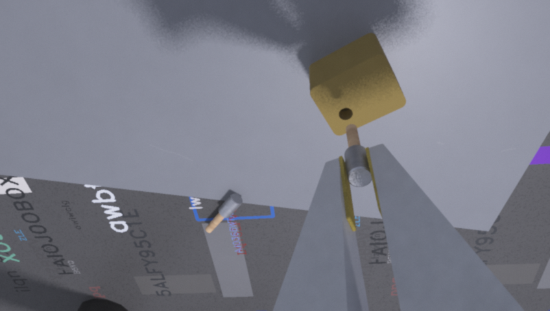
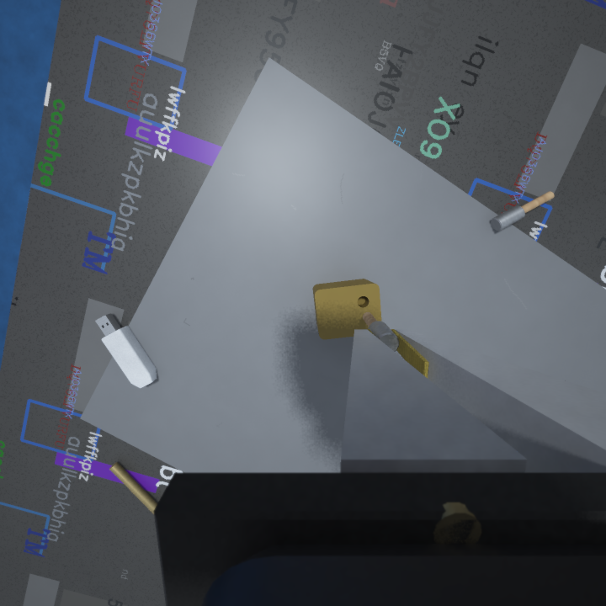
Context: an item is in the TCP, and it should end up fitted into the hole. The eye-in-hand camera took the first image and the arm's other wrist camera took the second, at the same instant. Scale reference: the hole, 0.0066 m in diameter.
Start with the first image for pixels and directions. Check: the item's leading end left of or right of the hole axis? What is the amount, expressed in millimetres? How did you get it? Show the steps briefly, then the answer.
Tip at (351,128), hole at (345,114)
Gap along the axis ≈ 19.8 mm
Pushed straight in, it lands at (346,105)
Its miss has a component of 2.6 px right
Scale that way ≈ 2.18 px/mm
Offset = 2.6 / 2.18 = 1.2 mm
Answer: right, 1.2 mm
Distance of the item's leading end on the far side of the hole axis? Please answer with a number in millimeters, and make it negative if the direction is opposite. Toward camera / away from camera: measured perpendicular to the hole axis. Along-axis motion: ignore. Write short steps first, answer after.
The first image: tip at (351,128), hole at (345,114)
The second image: tip at (367,316), hole at (363,301)
Let g be the gap along the axis, d the offset away from the first image's camera, and s the offset to the right in the first image
s ≈ 1.2 mm
In the first image it looks 6.6 mm out along the axis: 0.52 g + 0.86 d - 0.01 s = 6.6
In the second image it looks 6.4 mm out along the axis: 0.27 g - 0.47 d - 0.84 s = 6.4
Solving: g = 19.9 mm, d = -4.3 mm
Answer: -4.3
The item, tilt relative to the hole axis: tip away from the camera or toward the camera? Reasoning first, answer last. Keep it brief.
If it were straight, the item would be seen about 33° from end-on
It's seen about 29° from end-on
Its tail end leans 33 - 29 = 4° toward the camera, so its tip points away from the camera
Answer: away
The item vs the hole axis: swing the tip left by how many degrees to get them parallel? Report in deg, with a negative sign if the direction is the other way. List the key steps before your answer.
Tip at (351,128)
30 mm back along its center line: (358,168)
If it were straight, that would be at (359,172)
The difference has a component of 0.5 px left
At about 2.79 px/mm, that's 0.5 / 2.79 = 0.2 mm
Its tail end leans asin(0.2 / 30) = 0° that way
Answer: 0
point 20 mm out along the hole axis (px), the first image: (350,137)
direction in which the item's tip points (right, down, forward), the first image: [0.06, -0.54, 0.84]
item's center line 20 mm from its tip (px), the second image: (377,330)
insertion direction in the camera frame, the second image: [0.00, -0.18, 0.98]
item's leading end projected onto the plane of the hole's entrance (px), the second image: (359,308)
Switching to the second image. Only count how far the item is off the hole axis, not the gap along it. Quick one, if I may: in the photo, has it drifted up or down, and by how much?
Down, 3.9 mm
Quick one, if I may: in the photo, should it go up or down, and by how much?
Up, 3.9 mm
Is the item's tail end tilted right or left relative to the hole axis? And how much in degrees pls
0 deg
